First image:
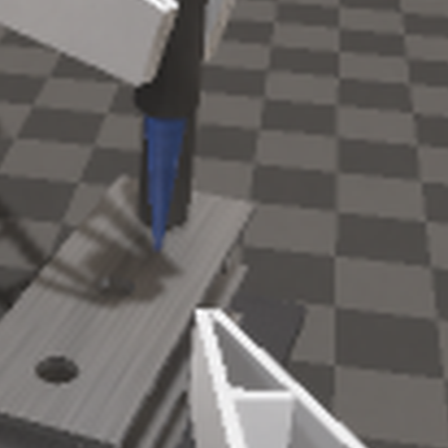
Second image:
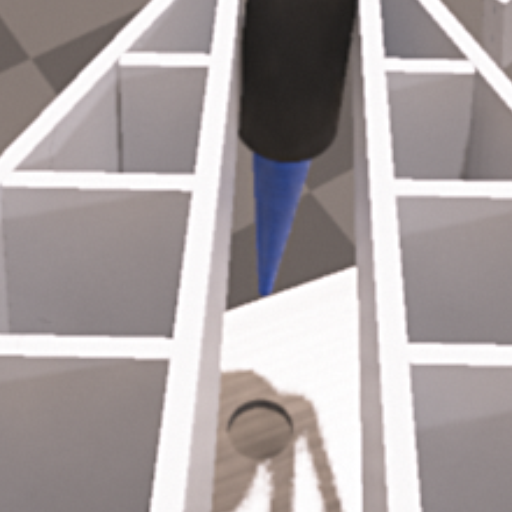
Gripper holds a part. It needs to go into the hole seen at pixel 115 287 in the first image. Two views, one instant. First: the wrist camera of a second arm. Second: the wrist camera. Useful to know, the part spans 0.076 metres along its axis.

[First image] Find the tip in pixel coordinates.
(157, 247)
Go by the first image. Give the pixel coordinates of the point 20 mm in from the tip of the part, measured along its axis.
(164, 144)
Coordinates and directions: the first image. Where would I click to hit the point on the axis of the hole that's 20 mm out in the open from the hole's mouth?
(120, 187)
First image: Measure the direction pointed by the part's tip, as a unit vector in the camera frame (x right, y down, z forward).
[-0.01, 0.80, 0.61]
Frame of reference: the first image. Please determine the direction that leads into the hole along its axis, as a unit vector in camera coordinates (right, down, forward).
[-0.03, 0.84, 0.54]
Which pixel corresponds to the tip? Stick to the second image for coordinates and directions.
(264, 291)
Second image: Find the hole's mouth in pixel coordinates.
(260, 429)
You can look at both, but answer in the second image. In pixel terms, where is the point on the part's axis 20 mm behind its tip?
(279, 173)
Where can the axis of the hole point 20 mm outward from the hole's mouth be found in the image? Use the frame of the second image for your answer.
(260, 329)
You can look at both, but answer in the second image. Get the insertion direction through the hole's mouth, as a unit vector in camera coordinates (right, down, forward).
[-0.03, 0.72, 0.70]
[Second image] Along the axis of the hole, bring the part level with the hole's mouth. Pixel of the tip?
(264, 352)
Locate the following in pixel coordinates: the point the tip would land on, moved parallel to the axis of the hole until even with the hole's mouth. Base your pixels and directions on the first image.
(153, 309)
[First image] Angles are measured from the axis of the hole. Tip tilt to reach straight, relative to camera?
5° toward the camera.
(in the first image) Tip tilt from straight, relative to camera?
5° away from the camera.
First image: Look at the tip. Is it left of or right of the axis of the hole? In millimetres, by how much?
7.0 mm right
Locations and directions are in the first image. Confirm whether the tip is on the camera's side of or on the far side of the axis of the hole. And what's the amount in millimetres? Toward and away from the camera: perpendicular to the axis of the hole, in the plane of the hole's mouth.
6.3 mm to the camera's side
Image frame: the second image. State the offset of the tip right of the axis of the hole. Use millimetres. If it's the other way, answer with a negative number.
0.4
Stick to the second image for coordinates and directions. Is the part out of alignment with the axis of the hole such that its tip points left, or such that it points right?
Left
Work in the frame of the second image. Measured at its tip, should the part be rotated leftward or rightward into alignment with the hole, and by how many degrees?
Rightward, 4°
